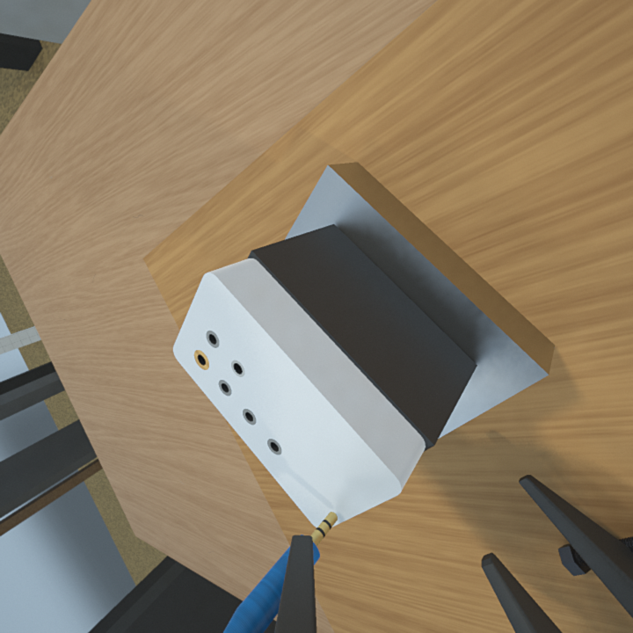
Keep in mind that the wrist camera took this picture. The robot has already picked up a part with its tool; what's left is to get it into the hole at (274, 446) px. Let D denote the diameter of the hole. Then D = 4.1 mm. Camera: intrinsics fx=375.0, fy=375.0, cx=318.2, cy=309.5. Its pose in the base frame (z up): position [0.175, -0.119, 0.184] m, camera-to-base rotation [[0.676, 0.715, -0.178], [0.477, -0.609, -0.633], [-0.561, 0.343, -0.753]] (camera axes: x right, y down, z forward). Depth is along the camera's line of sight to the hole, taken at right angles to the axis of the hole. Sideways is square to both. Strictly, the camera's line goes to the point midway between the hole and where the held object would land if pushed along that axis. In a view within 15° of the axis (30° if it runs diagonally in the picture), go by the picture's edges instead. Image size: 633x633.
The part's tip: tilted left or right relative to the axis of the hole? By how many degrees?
3 degrees right

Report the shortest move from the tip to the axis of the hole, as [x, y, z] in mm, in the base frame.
[-30.2, -4.0, 0.0]

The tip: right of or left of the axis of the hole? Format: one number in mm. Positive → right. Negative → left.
+30.4

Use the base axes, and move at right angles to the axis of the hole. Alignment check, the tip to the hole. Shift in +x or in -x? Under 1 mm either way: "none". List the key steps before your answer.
Move right ≈ -30.4 mm, along [0.99, 0.13, 0.00]
Move away from the camera ≈ 0.1 mm, along [0.13, -0.99, 0.00]
x: -30.4 × 0.99 + 0.1 × 0.13 = -30.1 mm
Final answer: -x

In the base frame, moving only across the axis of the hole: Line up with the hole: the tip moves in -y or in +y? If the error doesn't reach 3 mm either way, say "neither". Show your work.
Move right ≈ -30.4 mm, along [0.99, 0.13, 0.00]
Move away from the camera ≈ 0.1 mm, along [0.13, -0.99, 0.00]
y: -30.4 × 0.13 + 0.1 × -0.99 = -4.1 mm
Final answer: -y

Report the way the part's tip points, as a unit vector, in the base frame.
[0.05, 0.01, -1.00]

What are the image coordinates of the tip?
x=334, y=515

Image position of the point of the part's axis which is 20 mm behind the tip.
x=296, y=562

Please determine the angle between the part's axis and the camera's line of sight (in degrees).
59

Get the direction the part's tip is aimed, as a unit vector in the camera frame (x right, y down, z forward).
[0.60, -0.31, 0.73]

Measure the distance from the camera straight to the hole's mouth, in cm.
14.6 cm

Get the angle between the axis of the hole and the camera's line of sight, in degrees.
58

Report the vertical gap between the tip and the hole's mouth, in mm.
1.7

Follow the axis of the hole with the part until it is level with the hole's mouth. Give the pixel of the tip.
x=337, y=511
